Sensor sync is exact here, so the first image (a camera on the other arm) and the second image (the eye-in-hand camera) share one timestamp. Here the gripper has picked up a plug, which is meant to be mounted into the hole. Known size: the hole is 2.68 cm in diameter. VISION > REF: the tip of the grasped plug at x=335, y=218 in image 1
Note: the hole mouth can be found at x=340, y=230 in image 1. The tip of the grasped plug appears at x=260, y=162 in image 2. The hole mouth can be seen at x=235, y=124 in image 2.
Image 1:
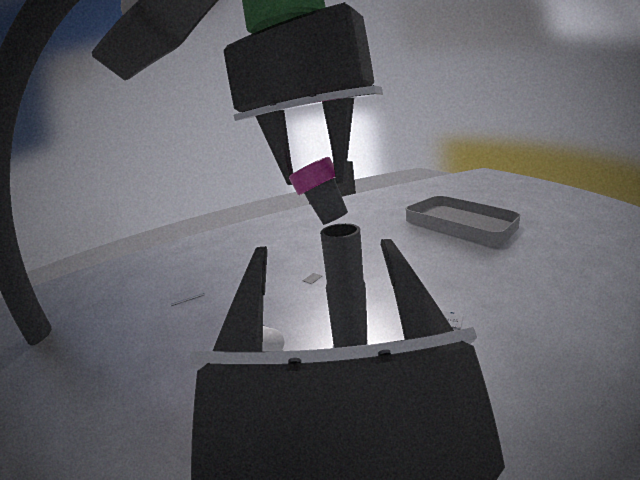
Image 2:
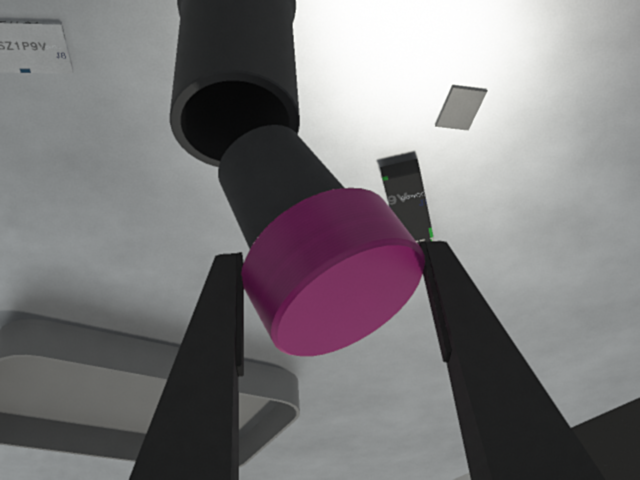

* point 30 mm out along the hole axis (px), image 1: x=336, y=193
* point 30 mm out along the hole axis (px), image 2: x=234, y=215
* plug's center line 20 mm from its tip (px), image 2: x=296, y=217
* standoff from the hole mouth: 8 mm
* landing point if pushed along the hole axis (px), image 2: x=260, y=141
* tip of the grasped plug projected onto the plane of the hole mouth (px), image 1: x=336, y=227
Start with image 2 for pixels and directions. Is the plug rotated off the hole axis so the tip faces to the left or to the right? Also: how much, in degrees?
23° left
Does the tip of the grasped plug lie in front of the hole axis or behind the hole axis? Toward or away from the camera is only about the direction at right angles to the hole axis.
behind
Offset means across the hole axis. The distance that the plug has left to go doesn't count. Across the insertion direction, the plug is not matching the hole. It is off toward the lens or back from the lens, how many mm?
Back from the lens, 5 mm.
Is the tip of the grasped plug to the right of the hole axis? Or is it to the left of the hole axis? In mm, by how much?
6 mm right
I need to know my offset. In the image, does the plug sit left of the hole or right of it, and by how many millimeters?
Right of it, 6 mm
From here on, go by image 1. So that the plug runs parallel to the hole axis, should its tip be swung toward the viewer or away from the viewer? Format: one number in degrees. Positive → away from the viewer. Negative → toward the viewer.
11
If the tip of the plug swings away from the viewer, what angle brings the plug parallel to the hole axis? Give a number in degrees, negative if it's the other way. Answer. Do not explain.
11
